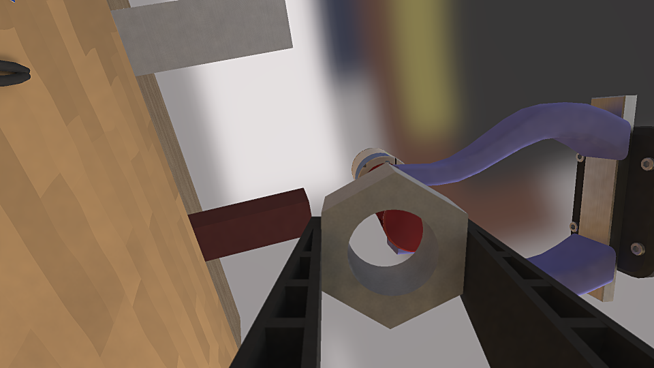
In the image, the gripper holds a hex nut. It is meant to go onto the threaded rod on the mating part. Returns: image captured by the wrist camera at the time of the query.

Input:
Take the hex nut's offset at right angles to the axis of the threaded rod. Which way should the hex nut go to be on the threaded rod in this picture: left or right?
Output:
right
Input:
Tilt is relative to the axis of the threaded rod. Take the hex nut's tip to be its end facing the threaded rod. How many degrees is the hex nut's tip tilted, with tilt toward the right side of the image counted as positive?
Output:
2°
